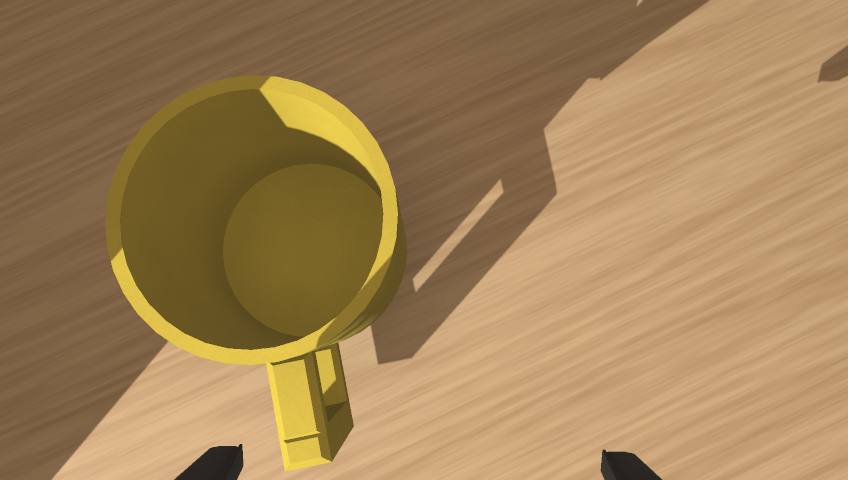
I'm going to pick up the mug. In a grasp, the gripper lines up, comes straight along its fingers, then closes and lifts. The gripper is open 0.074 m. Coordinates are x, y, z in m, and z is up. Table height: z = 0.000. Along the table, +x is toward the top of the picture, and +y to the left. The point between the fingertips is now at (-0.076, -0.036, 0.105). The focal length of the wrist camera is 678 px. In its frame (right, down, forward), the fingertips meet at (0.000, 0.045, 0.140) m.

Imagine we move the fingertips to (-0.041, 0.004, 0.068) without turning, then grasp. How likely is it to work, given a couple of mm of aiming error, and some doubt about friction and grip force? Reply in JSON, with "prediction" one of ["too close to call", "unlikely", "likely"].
{"prediction": "too close to call"}

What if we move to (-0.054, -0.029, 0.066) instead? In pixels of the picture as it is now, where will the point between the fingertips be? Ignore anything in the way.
(395, 340)

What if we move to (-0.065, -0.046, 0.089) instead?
(464, 395)

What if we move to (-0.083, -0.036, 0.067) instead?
(422, 453)

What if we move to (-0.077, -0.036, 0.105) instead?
(422, 463)

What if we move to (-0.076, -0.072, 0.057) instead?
(553, 420)

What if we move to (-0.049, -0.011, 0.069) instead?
(327, 324)

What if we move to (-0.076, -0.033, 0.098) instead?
(410, 450)
